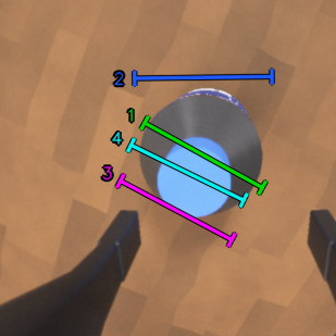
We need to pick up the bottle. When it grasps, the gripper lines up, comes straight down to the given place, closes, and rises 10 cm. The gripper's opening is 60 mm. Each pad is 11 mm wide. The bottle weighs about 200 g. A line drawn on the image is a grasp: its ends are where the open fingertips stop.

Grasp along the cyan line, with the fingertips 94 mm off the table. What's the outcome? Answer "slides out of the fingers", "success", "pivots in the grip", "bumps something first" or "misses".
success
